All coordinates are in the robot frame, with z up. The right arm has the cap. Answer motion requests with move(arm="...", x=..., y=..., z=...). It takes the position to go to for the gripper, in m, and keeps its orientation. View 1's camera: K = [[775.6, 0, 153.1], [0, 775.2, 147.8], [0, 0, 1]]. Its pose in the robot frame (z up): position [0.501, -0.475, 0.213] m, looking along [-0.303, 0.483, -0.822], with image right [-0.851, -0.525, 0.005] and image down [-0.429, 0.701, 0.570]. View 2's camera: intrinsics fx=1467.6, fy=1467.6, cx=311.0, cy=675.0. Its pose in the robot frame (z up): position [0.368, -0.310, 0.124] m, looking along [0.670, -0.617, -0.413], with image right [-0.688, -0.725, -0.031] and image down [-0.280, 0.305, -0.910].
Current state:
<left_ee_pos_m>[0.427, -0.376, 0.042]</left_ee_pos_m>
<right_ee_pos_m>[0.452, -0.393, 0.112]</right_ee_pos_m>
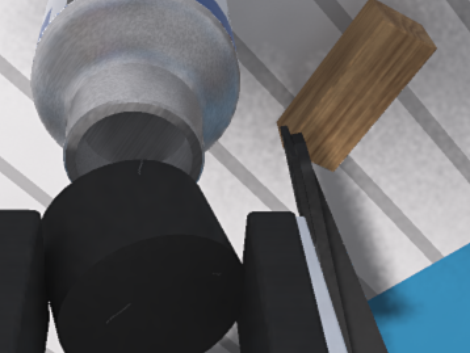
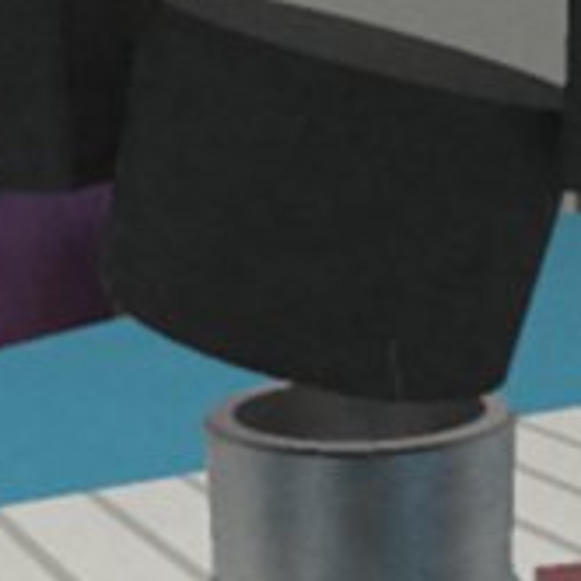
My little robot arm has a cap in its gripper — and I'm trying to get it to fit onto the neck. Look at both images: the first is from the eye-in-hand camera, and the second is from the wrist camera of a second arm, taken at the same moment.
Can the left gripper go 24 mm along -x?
move(arm="left", x=0.403, y=-0.376, z=0.042)
